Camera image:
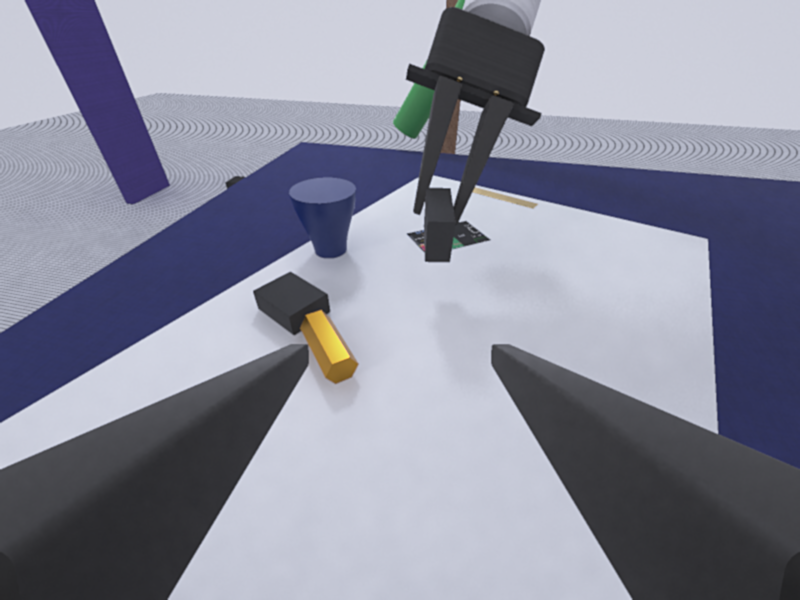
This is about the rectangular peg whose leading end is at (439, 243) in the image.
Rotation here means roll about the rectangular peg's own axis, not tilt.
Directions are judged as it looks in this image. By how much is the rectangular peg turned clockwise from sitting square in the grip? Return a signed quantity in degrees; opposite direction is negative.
-15

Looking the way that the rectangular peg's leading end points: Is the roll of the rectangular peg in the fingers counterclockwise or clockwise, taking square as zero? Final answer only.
clockwise

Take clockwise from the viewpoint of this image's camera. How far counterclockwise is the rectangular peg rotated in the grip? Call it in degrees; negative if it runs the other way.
+15

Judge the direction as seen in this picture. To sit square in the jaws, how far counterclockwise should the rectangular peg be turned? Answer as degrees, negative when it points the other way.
-15
